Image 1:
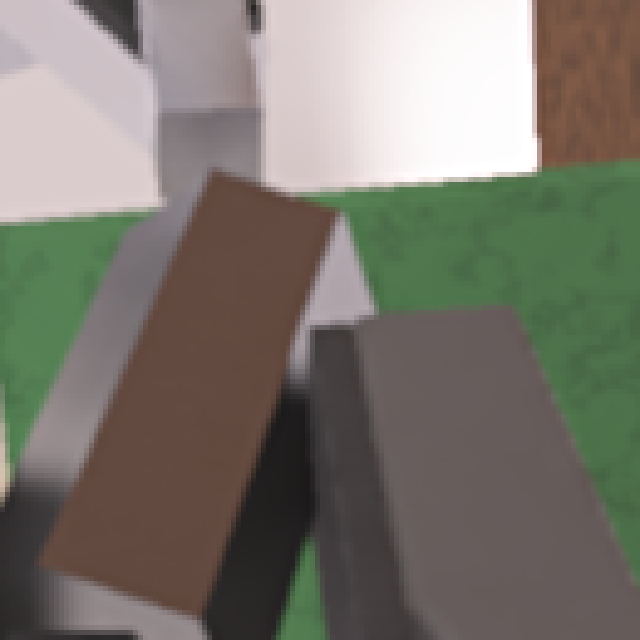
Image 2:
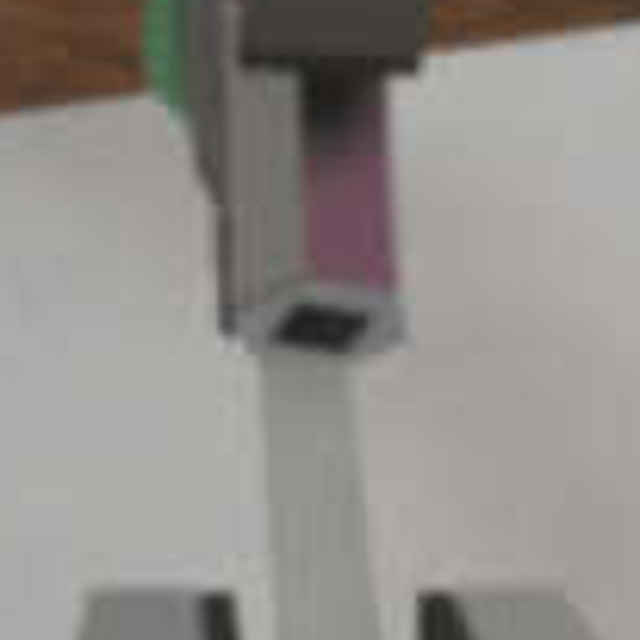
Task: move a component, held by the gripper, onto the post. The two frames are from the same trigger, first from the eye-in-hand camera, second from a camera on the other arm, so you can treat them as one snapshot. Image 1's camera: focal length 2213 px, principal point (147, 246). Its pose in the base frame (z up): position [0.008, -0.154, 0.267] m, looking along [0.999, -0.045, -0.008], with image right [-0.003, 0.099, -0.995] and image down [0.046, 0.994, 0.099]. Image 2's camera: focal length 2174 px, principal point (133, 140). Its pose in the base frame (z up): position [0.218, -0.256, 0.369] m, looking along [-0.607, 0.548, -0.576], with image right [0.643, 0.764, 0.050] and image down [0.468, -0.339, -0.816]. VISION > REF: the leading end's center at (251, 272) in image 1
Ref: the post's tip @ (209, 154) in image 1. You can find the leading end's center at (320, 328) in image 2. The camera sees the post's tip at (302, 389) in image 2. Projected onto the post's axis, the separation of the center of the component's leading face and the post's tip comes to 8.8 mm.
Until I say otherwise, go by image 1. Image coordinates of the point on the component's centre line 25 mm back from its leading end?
(128, 590)

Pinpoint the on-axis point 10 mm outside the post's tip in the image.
(222, 258)

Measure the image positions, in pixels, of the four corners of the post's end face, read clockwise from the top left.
(154, 112), (263, 107), (263, 195), (156, 200)

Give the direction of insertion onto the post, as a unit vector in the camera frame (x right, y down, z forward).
[-0.05, -0.61, 0.79]

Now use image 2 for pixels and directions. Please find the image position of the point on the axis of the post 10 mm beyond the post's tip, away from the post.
(294, 301)

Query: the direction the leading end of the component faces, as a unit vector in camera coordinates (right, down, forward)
[-0.01, 0.82, -0.58]

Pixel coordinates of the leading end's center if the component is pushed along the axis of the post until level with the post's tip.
(328, 406)

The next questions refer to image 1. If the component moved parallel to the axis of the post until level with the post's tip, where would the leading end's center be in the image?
(238, 181)

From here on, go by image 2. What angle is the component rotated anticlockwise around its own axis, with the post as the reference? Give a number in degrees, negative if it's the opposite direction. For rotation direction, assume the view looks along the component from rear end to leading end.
17.3

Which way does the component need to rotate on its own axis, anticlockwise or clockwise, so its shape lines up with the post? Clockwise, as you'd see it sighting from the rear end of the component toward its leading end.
clockwise

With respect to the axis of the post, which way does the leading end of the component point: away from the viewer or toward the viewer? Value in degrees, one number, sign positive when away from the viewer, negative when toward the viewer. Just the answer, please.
18.4

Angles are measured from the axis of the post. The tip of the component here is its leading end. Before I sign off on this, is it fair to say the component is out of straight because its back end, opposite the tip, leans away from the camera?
No

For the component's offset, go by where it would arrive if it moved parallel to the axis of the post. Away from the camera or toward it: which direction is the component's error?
Away from the camera.
